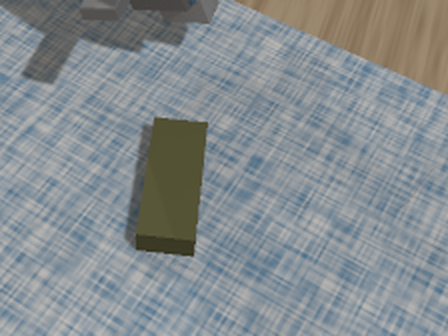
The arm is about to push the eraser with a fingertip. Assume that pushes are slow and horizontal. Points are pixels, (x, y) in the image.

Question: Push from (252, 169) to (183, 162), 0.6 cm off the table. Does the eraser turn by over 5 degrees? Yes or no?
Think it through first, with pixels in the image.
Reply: In the image, it goes mostly left.
The center of mass is at (173, 184).
The push's line passes above the center of mass.
Pushing left, above the center of mass, turns it counterclockwise.
Answer: Yes
